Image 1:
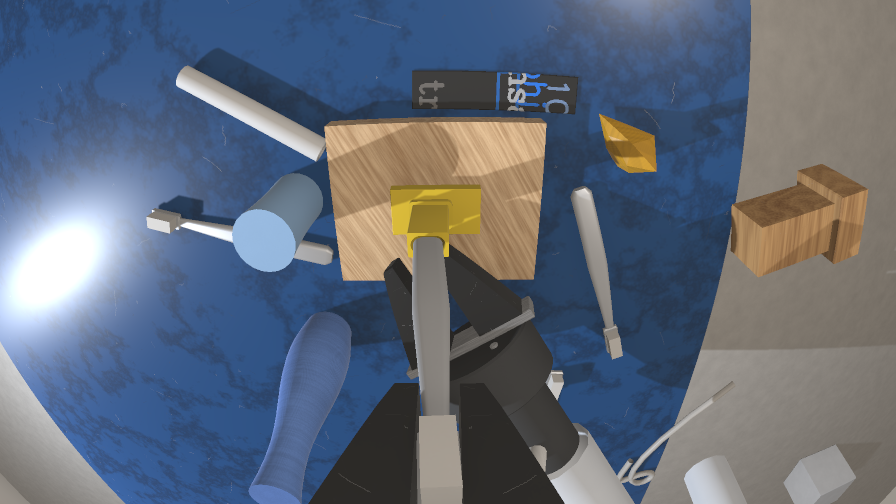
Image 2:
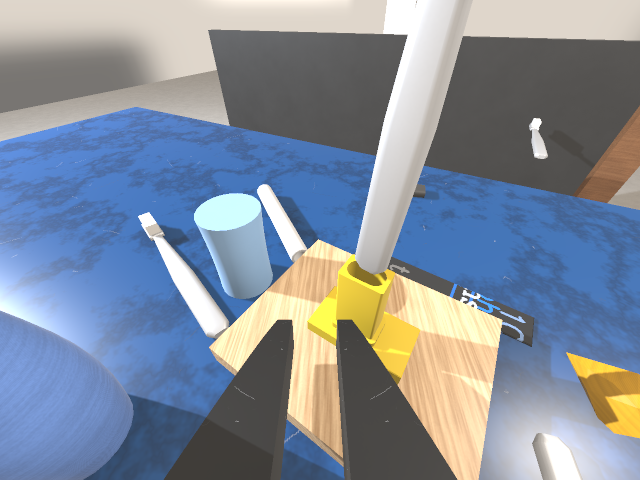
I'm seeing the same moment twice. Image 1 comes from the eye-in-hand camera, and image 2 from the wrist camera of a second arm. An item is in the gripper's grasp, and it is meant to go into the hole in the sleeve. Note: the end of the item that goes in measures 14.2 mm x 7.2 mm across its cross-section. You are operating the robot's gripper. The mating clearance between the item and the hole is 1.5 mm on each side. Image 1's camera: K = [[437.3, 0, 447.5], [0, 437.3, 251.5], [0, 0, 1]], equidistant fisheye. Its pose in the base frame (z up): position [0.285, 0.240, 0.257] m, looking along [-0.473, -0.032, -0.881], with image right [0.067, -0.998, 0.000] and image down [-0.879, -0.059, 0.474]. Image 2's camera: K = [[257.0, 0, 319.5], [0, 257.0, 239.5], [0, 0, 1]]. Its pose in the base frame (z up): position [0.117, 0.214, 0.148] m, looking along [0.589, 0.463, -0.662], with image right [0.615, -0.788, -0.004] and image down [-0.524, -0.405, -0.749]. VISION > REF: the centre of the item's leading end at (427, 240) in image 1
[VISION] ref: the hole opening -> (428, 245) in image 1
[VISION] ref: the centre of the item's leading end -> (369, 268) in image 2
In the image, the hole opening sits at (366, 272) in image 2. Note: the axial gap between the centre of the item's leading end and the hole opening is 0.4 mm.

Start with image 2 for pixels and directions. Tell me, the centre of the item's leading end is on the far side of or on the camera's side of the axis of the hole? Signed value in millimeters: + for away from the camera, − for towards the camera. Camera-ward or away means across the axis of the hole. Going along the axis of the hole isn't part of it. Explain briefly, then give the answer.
Image 2: leading end at (369, 268), hole at (366, 272)
Image 1: leading end at (427, 240), hole at (428, 245)
Let g be the gap along the axis, d the offset away from image 2's camera, and s the offset to the right in image 2
s ≈ 0.7 mm
In image 2 it looks 2.1 mm out along the axis: 0.67 g + 0.74 d = 2.1
In image 1 it looks -2.1 mm out along the axis: 0.46 g - 0.81 d - 0.37 s = -2.1
Solving: g = 0.4 mm, d = 2.5 mm
Final answer: 2.5

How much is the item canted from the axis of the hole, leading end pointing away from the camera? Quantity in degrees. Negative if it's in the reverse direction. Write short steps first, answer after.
If it were straight, the item would be seen about 43° from end-on
It's seen about 43° from end-on
Its tail end leans 43 - 43 = 0°
Final answer: 0

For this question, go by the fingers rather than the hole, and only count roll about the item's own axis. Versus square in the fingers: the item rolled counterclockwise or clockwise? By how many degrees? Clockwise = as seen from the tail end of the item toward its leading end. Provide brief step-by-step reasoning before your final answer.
Across its leading end, its midline runs from (360, 263) to (378, 272)
Square in the fingers, that would run from (360, 263) to (378, 272)
So it's rolled about 0°
Final answer: 0°

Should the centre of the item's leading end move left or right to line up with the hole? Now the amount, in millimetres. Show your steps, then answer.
Leading end at (369, 268), hole at (366, 272)
Gap along the axis ≈ 0.4 mm
Pushed straight in, it lands at (369, 268)
Its miss has a component of 1.7 px right
Scale that way ≈ 2.41 px/mm
Offset = 1.7 / 2.41 = 0.7 mm
Final answer: left, 0.7 mm

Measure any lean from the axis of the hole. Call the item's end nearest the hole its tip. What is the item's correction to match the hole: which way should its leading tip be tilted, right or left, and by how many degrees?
Right, 4 degrees
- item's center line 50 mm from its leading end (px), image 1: (430, 296)
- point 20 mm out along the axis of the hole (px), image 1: (426, 265)
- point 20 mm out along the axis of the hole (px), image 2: (372, 236)
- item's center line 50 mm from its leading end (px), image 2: (400, 155)
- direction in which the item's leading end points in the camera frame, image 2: [-0.06, 0.74, 0.68]
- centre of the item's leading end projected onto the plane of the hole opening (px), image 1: (427, 240)
